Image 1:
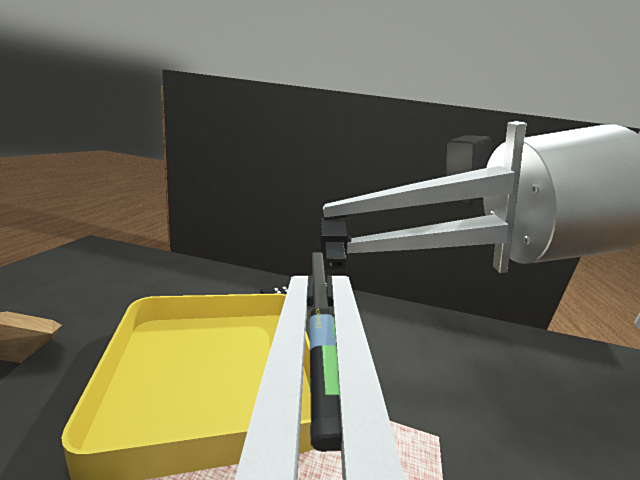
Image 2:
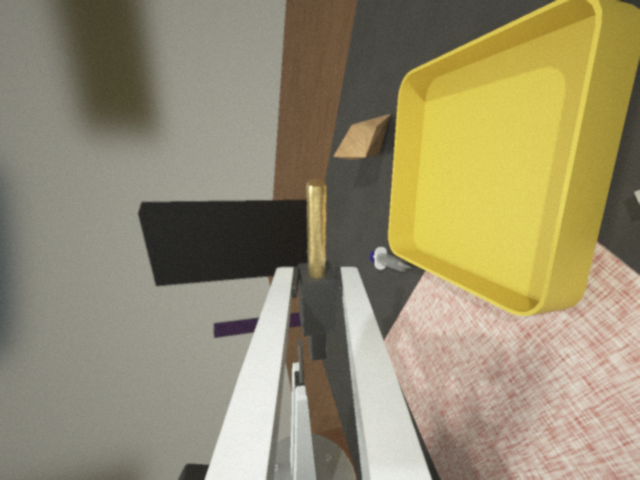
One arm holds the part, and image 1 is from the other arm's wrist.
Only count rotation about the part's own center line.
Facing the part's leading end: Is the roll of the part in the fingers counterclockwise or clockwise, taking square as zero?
Clockwise
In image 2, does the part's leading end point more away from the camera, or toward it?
Away
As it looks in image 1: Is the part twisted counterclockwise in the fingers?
No
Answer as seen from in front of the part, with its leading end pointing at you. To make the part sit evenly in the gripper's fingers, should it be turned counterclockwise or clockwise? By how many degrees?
Counterclockwise, 9.5 degrees
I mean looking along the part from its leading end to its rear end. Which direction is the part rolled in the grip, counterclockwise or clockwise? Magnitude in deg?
Clockwise, 9.5 degrees
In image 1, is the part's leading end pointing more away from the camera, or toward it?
Toward
